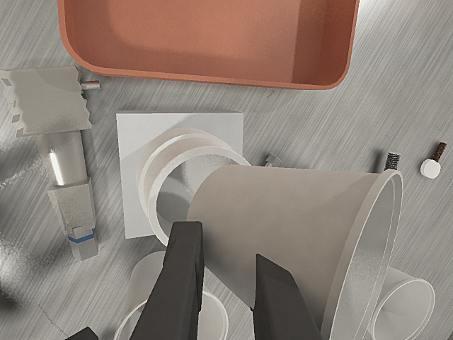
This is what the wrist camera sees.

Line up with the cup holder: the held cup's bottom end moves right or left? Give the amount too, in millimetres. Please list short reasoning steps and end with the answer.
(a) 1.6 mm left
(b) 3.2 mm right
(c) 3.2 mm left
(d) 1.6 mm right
Leading end at (223, 213), cup holder at (207, 203)
Gap along the axis ≈ 10.8 mm
Pushed straight in, it lands at (214, 203)
Its miss has a component of 7.1 px right
Scale that way ≈ 2.24 px/mm
Offset = 7.1 / 2.24 = 3.2 mm
Final answer: c
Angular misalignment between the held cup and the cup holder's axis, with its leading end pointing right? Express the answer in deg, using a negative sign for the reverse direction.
-30
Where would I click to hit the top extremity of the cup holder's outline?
(207, 154)
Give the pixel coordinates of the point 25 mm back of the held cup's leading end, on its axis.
(277, 235)
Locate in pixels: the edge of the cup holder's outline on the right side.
(254, 197)
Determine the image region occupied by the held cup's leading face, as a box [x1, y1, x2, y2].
[185, 164, 252, 261]
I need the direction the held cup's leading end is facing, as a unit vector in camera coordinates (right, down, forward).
[-0.76, -0.21, 0.62]
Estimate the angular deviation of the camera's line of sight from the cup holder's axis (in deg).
27°
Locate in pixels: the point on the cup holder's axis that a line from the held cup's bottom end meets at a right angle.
(215, 213)
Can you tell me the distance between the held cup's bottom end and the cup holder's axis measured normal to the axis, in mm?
3.2 mm
